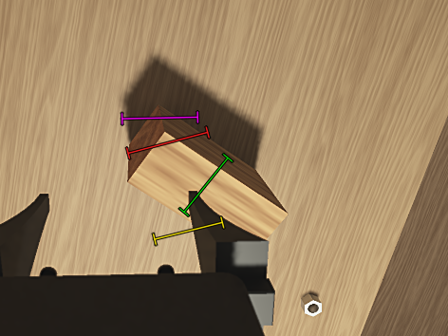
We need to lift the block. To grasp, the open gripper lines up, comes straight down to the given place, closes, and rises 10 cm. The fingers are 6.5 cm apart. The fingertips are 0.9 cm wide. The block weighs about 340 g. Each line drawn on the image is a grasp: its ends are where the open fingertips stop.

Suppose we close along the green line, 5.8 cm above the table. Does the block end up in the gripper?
Yes
